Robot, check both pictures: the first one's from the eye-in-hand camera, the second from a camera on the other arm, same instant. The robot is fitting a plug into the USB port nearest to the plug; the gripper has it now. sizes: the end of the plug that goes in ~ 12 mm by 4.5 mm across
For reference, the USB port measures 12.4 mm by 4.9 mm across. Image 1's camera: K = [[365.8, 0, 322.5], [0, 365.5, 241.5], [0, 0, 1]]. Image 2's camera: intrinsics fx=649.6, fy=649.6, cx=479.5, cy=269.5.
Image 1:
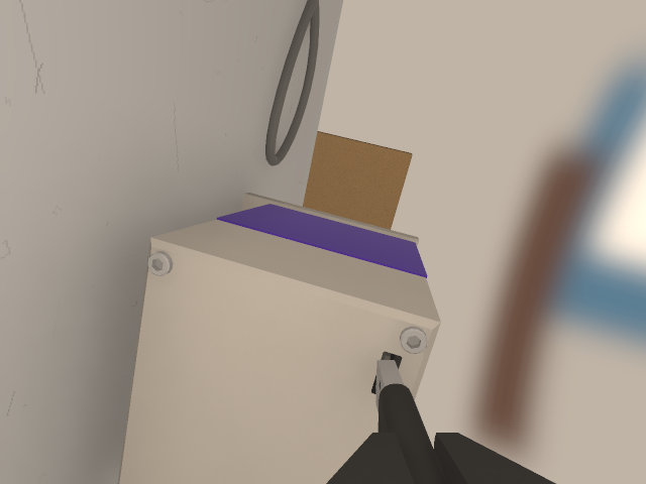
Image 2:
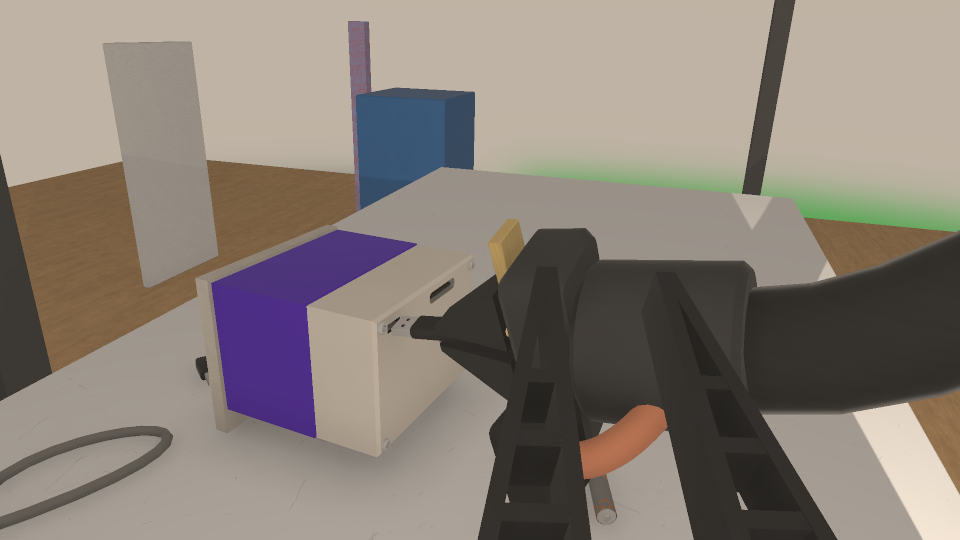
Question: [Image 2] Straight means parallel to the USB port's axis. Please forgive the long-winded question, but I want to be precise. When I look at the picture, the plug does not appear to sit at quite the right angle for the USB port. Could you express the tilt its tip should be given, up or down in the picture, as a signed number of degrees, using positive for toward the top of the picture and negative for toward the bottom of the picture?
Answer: +8°
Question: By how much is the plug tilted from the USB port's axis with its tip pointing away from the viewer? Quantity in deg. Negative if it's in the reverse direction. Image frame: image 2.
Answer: 7
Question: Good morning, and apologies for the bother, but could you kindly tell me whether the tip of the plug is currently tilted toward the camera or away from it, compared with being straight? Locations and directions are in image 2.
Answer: Away
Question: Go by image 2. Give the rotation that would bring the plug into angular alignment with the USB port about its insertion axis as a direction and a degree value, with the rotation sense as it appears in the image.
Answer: clockwise 14 deg
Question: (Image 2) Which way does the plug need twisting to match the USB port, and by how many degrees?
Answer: Clockwise, 14°
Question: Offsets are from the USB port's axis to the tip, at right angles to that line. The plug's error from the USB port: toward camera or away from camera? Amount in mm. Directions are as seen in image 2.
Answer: Away from camera, 0.7 mm.
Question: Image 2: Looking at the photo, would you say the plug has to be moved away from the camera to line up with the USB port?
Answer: No
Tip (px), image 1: [385, 381]
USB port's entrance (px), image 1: [386, 375]
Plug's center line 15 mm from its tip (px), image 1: [396, 421]
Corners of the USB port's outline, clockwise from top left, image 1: [383, 350], [402, 356], [389, 398], [370, 392]
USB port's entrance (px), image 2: [393, 325]
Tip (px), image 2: [397, 325]
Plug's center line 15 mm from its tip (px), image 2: [421, 327]
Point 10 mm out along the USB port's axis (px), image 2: [410, 329]
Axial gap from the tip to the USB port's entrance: 1.9 mm
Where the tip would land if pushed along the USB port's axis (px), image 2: [394, 324]
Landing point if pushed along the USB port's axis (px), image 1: [385, 377]
